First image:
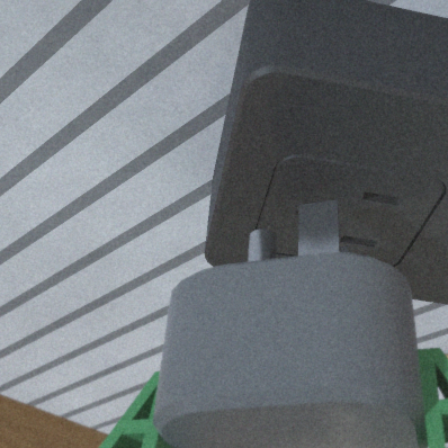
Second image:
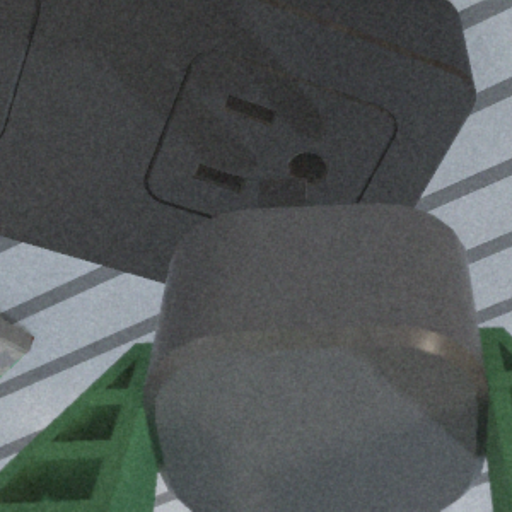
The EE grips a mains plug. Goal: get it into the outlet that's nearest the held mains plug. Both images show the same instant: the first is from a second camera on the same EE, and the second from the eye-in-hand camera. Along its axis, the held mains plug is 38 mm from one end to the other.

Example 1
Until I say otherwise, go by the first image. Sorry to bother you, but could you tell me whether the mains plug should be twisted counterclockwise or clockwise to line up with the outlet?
Clockwise
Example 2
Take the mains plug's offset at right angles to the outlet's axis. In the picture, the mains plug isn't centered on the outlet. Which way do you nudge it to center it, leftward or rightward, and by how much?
Rightward, 8.5 mm
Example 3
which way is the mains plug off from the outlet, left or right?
left
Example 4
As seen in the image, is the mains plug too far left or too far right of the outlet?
Too far left
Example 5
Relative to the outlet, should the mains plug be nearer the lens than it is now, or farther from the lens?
Farther
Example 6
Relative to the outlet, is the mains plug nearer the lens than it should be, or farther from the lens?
Nearer
